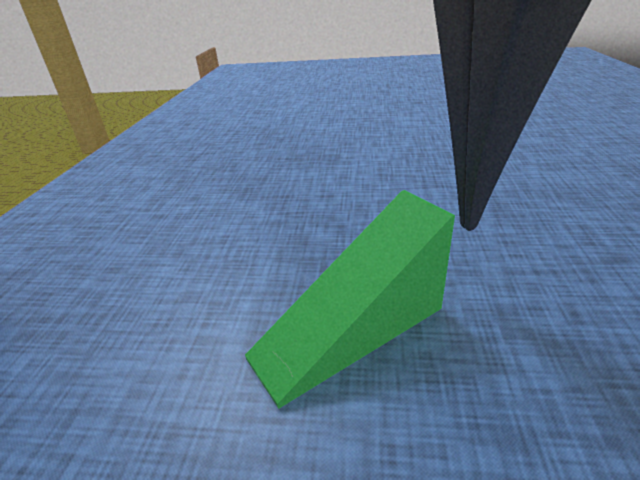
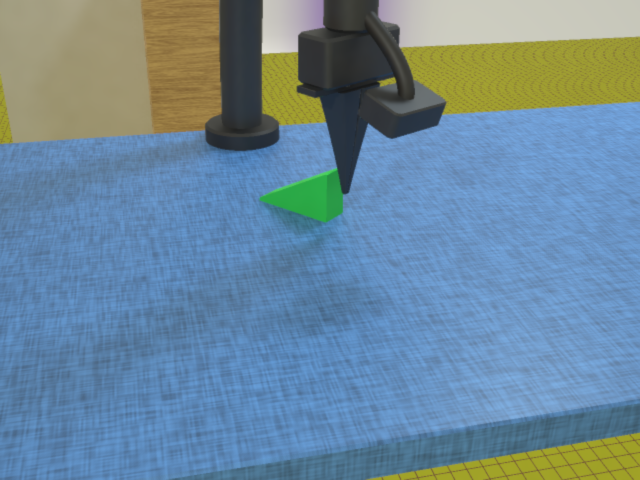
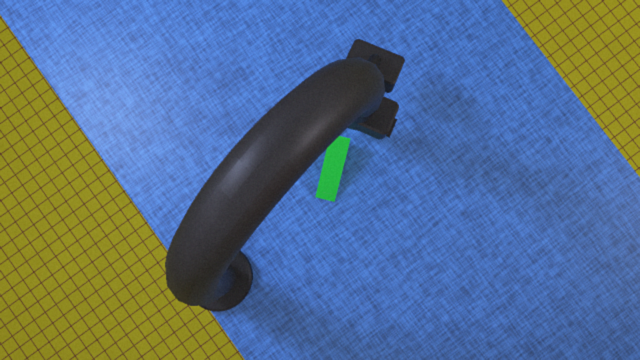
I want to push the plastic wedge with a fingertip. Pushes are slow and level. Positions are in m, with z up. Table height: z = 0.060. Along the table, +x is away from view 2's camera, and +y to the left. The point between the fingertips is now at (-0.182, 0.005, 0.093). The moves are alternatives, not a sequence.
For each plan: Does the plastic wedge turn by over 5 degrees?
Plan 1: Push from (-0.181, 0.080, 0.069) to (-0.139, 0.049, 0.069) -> Yes.
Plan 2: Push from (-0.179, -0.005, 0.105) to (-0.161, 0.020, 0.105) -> No.
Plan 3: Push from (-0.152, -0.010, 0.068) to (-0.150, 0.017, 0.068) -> Yes.
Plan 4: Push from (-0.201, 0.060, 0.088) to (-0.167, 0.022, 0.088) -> Yes.
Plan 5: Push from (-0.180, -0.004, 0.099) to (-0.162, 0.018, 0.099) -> No.
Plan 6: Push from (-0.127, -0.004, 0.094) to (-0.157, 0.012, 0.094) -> Yes.
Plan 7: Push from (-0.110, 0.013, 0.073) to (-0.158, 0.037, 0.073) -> Yes.
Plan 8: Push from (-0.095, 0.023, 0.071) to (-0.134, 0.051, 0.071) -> Yes.
